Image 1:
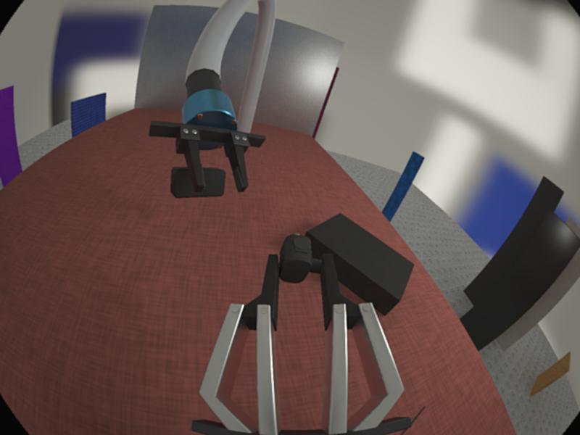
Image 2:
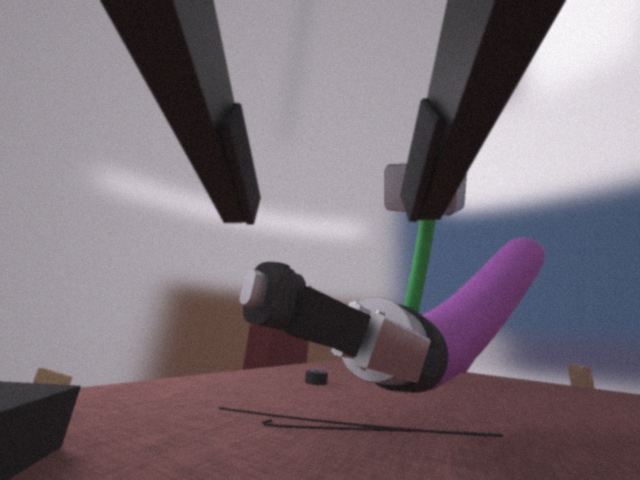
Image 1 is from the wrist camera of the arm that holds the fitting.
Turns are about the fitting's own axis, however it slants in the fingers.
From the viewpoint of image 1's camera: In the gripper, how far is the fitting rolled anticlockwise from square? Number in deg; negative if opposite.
-17
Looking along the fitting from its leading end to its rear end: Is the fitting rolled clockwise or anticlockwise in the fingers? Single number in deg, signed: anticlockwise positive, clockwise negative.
17
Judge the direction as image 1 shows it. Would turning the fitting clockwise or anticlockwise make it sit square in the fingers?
anticlockwise
